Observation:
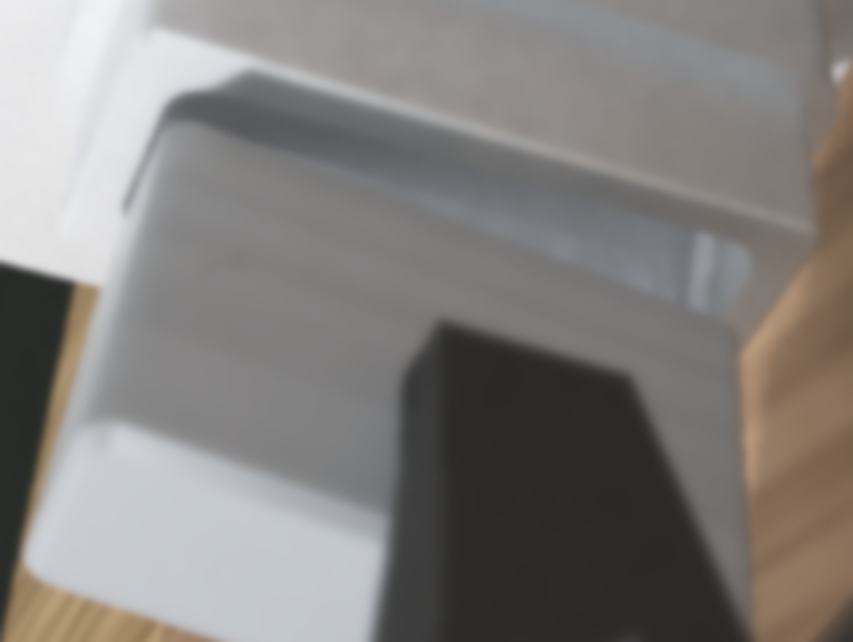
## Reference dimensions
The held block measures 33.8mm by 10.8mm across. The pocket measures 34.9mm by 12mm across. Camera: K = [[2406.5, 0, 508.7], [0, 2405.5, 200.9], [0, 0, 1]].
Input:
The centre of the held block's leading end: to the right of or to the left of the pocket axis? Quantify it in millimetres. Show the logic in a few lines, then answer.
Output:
Leading end at [430, 286], pocket at [441, 240]
Gap along the axis ≈ 3.6 mm
Pushed straight in, it lands at [431, 240]
Its miss has a component of 9.9 px left
Scale that way ≈ 17.79 px/mm
Offset = 9.9 / 17.79 = 0.6 mm
Answer: left, 0.6 mm

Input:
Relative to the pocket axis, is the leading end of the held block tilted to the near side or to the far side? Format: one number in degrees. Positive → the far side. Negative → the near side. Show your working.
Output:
Leading end at [430, 286]
10 mm back along its center line: [417, 404]
If it were straight, that would be at [427, 425]
The difference has a component of 18.4 px to the near side
At about 12.56 px/mm, that's 18.4 / 12.56 = 1.5 mm
Its rear end leans asin(1.5 / 10) = 9° that way, so its leading end points to the far side
Answer: 9

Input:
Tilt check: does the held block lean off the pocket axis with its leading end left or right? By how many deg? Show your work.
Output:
Leading end at [430, 286]
10 mm back along its center line: [417, 404]
If it were straight, that would be at [427, 425]
The difference has a component of 10.2 px left
At about 19.24 px/mm, that's 10.2 / 19.24 = 0.5 mm
Its rear end leans asin(0.5 / 10) = 3° that way, so its leading end points right
Answer: right, 3°
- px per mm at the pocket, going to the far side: 12.5
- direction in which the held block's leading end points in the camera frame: [0.04, -0.58, 0.81]
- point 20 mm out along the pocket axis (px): [435, 522]
